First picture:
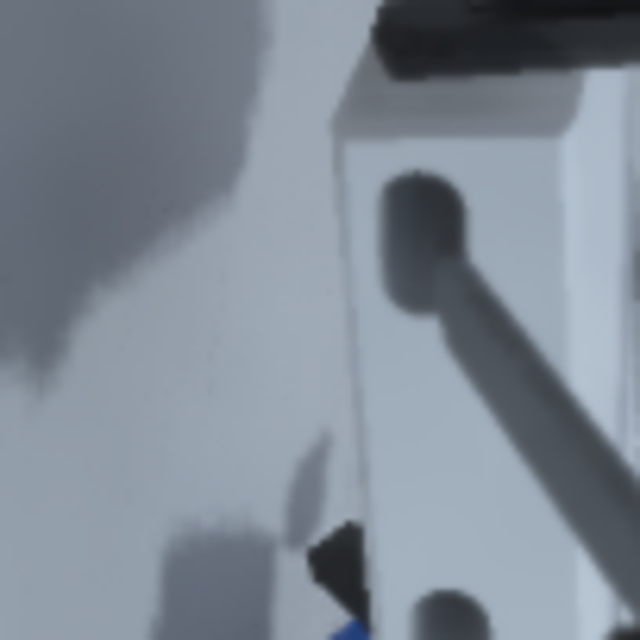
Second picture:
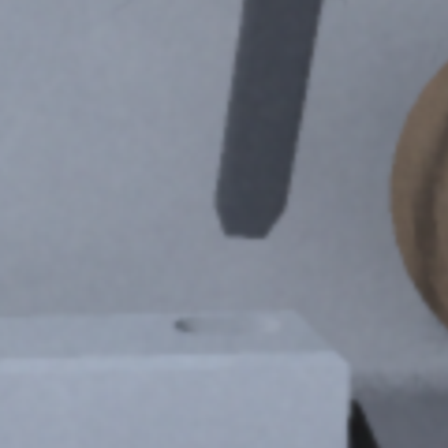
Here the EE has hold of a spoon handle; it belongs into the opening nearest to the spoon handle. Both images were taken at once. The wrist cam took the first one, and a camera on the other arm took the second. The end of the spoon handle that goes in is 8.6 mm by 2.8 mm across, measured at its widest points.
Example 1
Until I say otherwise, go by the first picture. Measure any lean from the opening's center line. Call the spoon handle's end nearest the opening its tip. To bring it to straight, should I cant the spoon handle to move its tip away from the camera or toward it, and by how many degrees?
Tip toward the camera, 10°

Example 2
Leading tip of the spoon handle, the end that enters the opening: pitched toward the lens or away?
Away

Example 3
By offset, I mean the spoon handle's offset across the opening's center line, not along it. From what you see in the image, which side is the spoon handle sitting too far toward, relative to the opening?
The right

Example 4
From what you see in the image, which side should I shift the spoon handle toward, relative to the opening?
The left

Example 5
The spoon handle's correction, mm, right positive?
-3.0 mm

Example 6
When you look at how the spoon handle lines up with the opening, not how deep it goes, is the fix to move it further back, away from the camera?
Yes

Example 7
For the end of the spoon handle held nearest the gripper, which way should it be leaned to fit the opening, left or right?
left
